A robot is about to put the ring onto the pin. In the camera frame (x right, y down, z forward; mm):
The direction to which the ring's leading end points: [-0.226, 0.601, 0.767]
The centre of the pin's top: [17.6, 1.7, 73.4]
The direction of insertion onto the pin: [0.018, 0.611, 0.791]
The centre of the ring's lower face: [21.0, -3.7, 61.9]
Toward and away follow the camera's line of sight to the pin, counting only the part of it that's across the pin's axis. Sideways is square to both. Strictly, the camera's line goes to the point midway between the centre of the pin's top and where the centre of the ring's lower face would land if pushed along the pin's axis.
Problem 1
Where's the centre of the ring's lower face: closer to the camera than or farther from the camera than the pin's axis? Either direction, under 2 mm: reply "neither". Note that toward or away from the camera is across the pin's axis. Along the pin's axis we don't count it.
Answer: neither
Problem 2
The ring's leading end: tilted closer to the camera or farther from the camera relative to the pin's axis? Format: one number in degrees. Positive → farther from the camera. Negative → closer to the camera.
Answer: -6
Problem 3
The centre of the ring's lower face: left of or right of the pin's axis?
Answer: right
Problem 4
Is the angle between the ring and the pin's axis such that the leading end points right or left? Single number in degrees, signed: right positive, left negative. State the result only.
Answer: -13
